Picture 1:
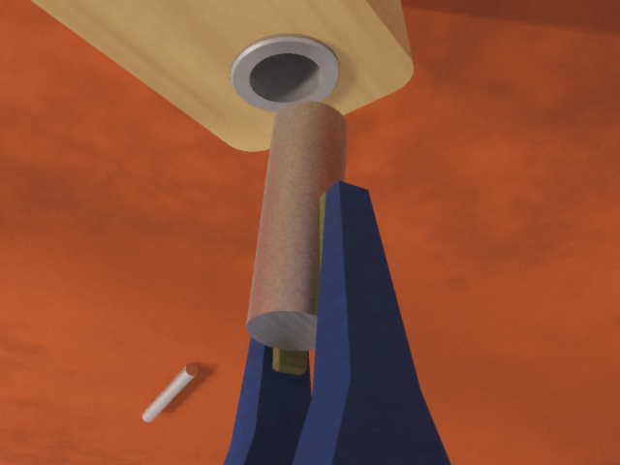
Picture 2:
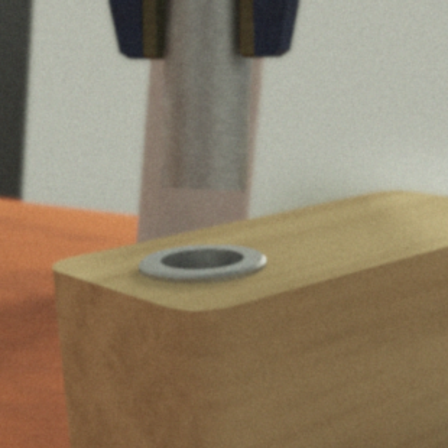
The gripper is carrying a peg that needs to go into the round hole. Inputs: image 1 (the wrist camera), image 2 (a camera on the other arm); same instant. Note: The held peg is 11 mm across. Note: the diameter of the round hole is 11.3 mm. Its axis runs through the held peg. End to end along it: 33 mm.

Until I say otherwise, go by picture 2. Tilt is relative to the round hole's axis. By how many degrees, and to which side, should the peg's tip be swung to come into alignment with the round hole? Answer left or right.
5 degrees, right
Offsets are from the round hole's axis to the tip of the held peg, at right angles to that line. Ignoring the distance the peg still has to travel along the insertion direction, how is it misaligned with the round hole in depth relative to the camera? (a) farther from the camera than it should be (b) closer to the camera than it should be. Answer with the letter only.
b
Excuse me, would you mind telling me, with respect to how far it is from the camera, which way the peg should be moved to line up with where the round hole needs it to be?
Farther from the camera
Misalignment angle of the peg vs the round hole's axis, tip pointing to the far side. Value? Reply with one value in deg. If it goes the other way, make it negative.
-9
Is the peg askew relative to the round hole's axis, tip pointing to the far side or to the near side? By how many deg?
9° to the near side
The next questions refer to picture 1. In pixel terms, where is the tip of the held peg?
[310, 127]
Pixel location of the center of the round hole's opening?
[285, 79]
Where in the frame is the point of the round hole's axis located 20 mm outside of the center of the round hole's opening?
[295, 189]
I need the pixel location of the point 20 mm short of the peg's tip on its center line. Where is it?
[299, 241]
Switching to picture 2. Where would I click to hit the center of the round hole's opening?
[202, 258]
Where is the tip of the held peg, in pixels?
[204, 188]
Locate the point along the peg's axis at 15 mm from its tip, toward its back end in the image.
[207, 67]
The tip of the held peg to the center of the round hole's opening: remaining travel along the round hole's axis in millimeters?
9.9 mm
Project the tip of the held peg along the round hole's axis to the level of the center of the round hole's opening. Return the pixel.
[207, 263]
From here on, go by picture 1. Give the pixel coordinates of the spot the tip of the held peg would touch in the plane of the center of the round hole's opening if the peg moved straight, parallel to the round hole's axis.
[304, 76]
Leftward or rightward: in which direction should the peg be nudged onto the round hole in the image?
Leftward
